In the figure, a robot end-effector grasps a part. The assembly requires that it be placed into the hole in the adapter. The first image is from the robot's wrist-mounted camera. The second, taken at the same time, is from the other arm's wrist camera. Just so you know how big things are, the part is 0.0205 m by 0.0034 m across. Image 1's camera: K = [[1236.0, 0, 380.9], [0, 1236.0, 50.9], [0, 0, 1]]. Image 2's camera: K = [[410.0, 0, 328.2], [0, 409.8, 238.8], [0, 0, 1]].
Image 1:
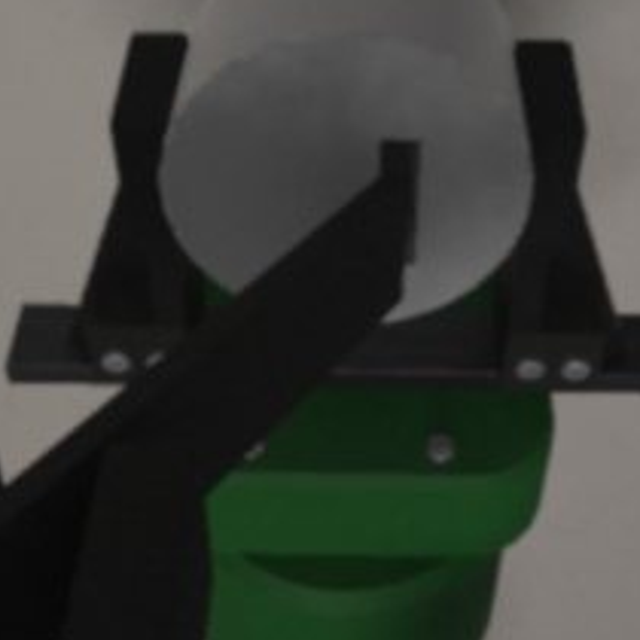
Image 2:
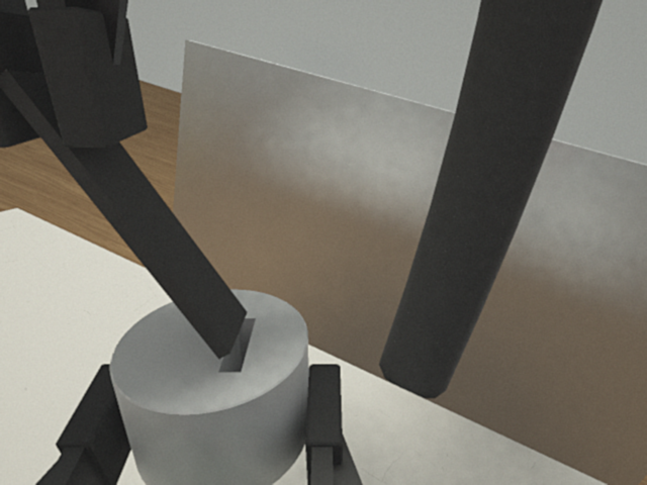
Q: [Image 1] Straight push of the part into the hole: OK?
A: Not yet. Swing the part's tail end 31 degrees right and 8 degrees away from the camera, pivoting on its tip. Move the part 1.9 mm towards the camera. Then guide it straight in.
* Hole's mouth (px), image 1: (398, 204)
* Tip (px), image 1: (396, 235)
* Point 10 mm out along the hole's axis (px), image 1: (399, 251)
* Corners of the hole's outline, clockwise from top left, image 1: (380, 139), (421, 139), (415, 264), (376, 264)
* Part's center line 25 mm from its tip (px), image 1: (292, 330)
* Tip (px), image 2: (234, 334)
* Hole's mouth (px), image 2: (238, 342)
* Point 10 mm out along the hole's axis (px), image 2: (235, 312)
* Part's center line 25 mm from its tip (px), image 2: (176, 258)
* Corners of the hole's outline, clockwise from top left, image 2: (236, 318), (255, 318), (241, 372), (218, 372)
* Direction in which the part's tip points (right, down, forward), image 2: [0.52, 0.81, 0.26]
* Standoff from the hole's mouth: 4.4 mm
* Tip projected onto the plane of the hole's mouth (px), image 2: (236, 347)
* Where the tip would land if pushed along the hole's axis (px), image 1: (395, 214)
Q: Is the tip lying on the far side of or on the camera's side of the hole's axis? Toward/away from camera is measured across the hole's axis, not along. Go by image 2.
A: Camera's side
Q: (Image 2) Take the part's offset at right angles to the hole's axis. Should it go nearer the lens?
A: No
